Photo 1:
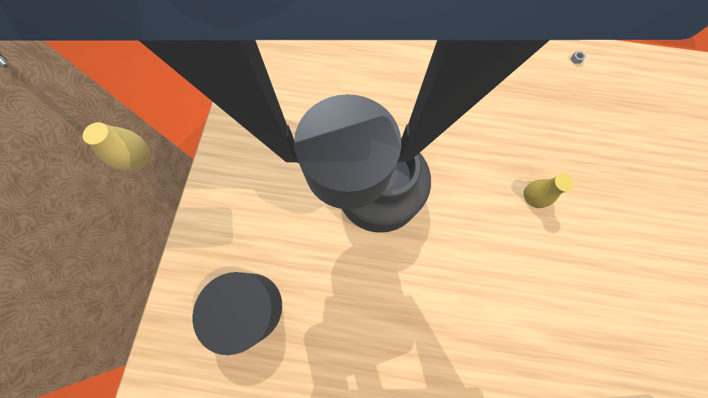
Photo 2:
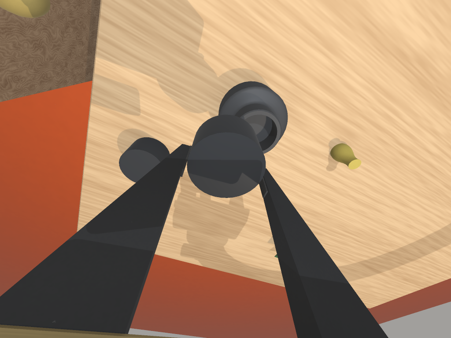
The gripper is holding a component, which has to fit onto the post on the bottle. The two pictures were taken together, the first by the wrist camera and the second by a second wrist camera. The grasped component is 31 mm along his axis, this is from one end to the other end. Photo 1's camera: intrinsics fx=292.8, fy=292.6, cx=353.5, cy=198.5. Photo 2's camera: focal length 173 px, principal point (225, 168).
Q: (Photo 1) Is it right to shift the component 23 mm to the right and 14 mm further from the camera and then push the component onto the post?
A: Yes. It's already straight, so go ahead.
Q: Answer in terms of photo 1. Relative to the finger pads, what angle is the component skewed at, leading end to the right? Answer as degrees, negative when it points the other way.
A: 0
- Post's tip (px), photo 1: (388, 164)
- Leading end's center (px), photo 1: (348, 167)
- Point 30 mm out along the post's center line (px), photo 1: (395, 141)
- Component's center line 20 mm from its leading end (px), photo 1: (348, 151)
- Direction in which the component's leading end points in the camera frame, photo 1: [-0.01, 0.28, 0.96]
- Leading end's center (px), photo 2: (225, 146)
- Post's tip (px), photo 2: (256, 134)
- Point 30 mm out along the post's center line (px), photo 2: (263, 151)
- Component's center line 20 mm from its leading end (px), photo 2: (226, 159)
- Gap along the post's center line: 19 mm
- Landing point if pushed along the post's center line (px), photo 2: (225, 135)
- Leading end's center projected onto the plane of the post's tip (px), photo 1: (348, 179)
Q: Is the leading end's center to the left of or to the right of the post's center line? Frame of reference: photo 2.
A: Left
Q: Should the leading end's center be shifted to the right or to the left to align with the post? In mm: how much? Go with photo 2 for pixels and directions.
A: 26 mm right
